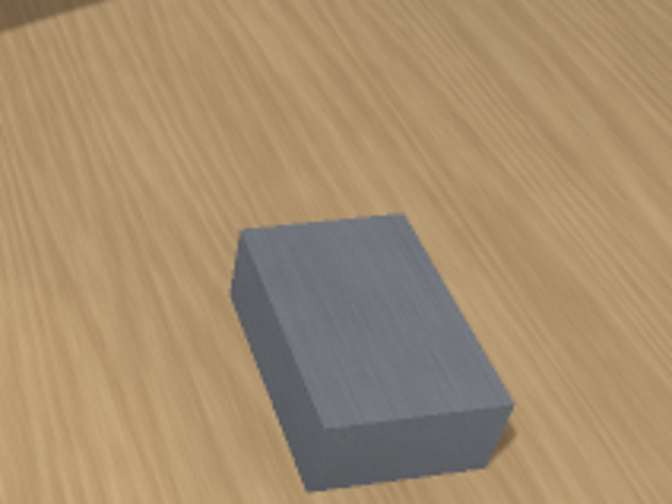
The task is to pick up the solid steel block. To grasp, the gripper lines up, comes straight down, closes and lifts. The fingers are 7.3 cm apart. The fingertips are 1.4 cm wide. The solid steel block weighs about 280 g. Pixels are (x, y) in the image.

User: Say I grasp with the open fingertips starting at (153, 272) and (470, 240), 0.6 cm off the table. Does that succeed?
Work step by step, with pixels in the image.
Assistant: Way in: clear.
The fingers overlap it by 1.3 cm from their tips.
Width at the pads: 3.5 cm
Once gripped, the pads press on it head-on.
Weight: about 280 g
Center of mass: (358, 344), 2.7 cm horizontally from the middle of where it's gripped
The pads can hold that.
Answer: Yes.
